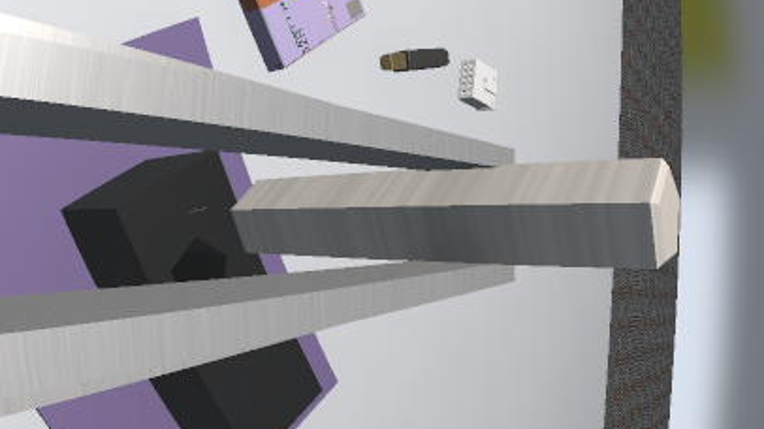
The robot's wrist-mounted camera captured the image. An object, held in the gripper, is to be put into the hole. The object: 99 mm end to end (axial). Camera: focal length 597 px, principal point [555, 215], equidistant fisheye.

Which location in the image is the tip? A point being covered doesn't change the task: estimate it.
[257, 218]
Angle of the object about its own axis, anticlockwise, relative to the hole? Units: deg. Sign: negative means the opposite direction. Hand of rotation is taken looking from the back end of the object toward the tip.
-4
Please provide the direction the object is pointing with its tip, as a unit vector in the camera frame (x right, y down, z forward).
[-0.92, 0.01, 0.39]
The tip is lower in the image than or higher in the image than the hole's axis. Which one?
higher
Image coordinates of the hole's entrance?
[201, 274]
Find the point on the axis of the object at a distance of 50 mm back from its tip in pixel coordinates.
[418, 217]
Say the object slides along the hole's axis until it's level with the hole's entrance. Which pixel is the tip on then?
[212, 218]
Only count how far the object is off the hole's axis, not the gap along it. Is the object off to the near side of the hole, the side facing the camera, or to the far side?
far
